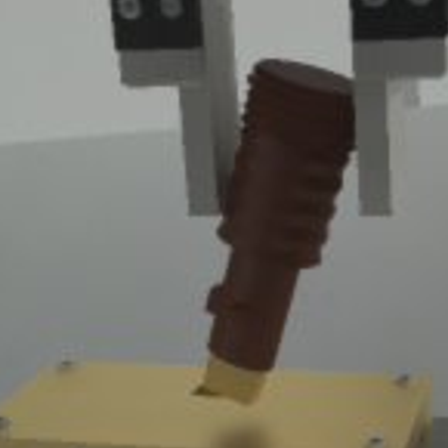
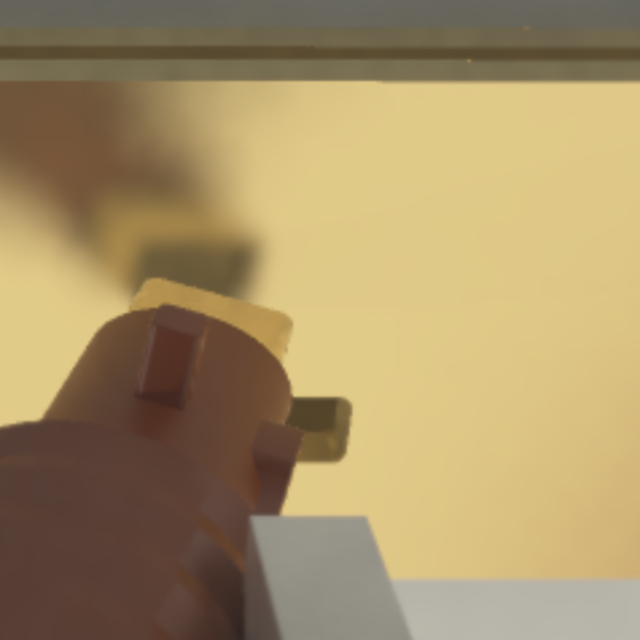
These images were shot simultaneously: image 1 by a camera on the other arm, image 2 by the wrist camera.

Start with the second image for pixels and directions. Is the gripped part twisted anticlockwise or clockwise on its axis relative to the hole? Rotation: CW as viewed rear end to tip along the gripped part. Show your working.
Across its tip, its midline runs from (142, 307) to (284, 347)
Matched to the hole, that would run from (141, 317) to (286, 337)
So it's rolled about 8° clockwise
Final answer: clockwise

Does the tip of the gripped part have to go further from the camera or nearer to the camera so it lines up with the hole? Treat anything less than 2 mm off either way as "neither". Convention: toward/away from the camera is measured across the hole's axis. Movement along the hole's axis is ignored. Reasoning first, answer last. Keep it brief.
The second image: tip at (212, 327), hole at (275, 430)
The first image: tip at (230, 392), hole at (220, 391)
Let g be the gap along the axis, d the offset away from the second image's camera, and s the offset to the right in the second image
s ≈ -2.4 mm
In the second image it looks -8.9 mm out along the axis: 0.52 g + 0.85 d + 0.01 s = -8.9
In the first image it looks -0.4 mm out along the axis: 0.93 g + 0.37 d + 0.01 s = -0.4
Solving: g = 5.0 mm, d = -13.5 mm
Final answer: further

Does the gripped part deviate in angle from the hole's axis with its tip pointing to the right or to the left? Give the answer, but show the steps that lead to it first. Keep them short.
Tip at (212, 327)
30 mm back along its center line: (113, 529)
If it were straight, that would be at (272, 548)
The difference has a component of 146.9 px to the left
At about 16.59 px/mm, that's 146.9 / 16.59 = 8.9 mm
Its rear end leans asin(8.9 / 30) = 17° that way, so its tip points to the right
Final answer: right

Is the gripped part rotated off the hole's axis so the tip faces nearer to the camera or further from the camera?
further

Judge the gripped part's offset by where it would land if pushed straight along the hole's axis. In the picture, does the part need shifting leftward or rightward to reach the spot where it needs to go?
It needs shifting rightward.

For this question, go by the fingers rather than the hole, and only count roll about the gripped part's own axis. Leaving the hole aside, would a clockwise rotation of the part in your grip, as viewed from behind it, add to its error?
Yes

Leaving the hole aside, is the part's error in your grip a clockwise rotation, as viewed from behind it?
Yes
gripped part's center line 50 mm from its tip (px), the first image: (288, 171)
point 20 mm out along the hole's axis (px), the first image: (213, 306)
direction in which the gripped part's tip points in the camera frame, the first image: [-0.24, 0.91, 0.33]
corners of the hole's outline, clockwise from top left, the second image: (204, 396), (354, 397), (345, 463), (198, 463)
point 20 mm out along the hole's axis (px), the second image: (318, 569)
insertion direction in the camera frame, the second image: [0.00, -0.51, 0.86]
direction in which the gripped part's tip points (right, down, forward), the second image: [0.32, -0.48, 0.82]
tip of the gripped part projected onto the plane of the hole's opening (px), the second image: (204, 299)
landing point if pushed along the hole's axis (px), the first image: (232, 414)

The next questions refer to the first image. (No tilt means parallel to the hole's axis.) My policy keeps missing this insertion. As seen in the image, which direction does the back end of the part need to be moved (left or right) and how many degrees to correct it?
Left, 17 degrees

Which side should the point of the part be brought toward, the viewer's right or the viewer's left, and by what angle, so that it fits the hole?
The viewer's right, 17°
